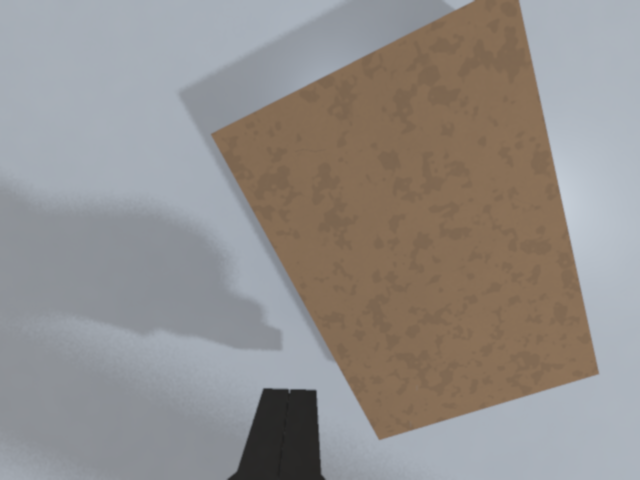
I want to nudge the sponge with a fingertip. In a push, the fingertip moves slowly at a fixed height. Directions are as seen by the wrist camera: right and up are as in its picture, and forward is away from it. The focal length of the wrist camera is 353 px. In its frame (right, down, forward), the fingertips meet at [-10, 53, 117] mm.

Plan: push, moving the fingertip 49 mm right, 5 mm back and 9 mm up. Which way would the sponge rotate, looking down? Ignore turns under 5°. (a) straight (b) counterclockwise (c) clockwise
b

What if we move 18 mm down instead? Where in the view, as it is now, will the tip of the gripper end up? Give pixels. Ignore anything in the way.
[289, 455]

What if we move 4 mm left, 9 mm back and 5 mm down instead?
[273, 429]
